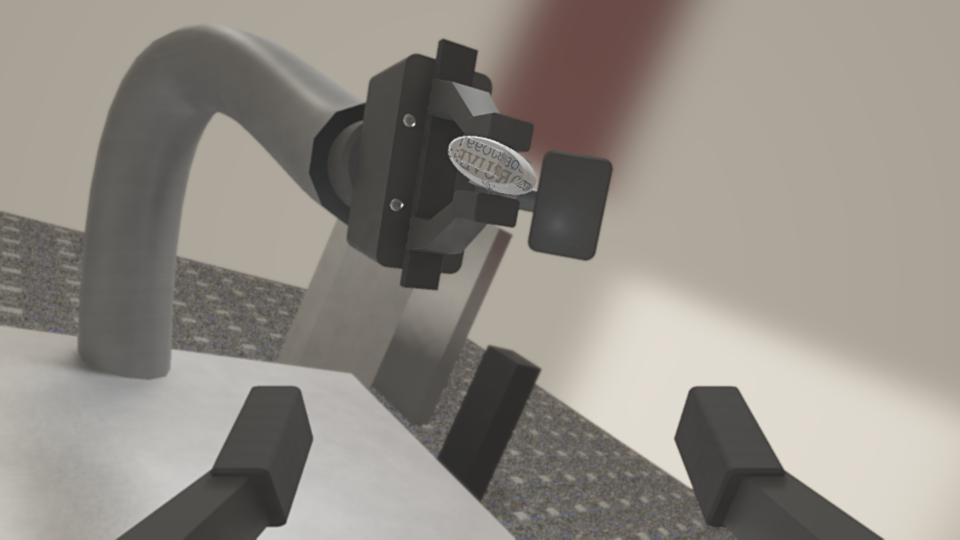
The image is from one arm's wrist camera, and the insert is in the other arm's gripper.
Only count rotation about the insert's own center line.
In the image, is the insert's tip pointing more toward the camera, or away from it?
toward

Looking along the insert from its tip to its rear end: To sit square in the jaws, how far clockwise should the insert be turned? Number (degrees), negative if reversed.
-13
